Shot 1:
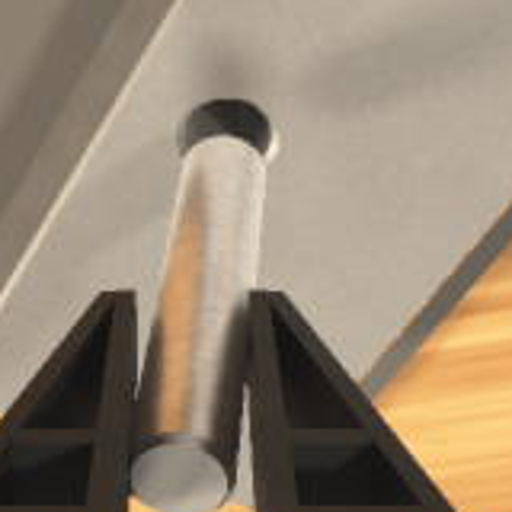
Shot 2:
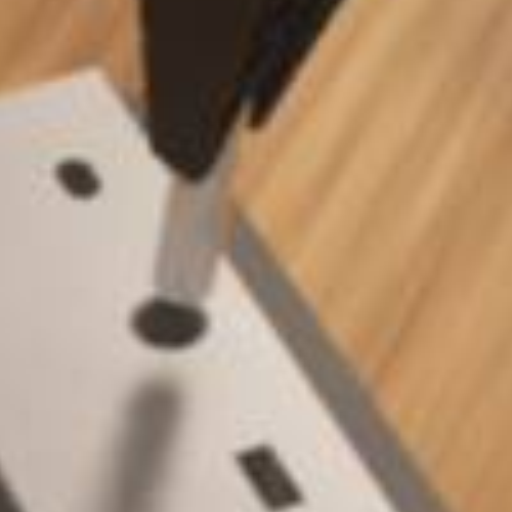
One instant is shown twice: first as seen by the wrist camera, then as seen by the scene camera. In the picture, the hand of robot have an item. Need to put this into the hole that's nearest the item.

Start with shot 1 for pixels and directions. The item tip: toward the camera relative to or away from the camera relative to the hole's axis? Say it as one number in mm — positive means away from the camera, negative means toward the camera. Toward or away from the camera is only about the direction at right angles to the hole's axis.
-1.8

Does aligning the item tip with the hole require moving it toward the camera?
no

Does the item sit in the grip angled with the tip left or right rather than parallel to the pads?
right
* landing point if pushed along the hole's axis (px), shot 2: (181, 327)

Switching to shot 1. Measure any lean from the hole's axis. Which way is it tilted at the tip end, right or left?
right

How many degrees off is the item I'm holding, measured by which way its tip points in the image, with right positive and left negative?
3°
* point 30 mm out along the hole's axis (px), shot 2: (172, 152)
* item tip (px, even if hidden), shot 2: (182, 284)
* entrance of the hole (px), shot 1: (227, 139)
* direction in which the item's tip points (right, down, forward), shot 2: [-0.05, 0.74, 0.67]
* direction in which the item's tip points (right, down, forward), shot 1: [0.09, -0.50, 0.86]

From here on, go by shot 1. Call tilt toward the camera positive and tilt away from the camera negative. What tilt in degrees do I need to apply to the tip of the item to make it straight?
+6°

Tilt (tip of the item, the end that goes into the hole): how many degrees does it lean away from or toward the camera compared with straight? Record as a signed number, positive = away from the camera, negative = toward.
6°
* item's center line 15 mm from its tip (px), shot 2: (197, 202)
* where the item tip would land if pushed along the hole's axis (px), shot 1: (225, 125)
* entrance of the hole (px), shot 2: (169, 321)
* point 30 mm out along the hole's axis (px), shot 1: (221, 339)
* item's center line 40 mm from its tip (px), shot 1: (184, 441)
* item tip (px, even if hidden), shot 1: (224, 169)
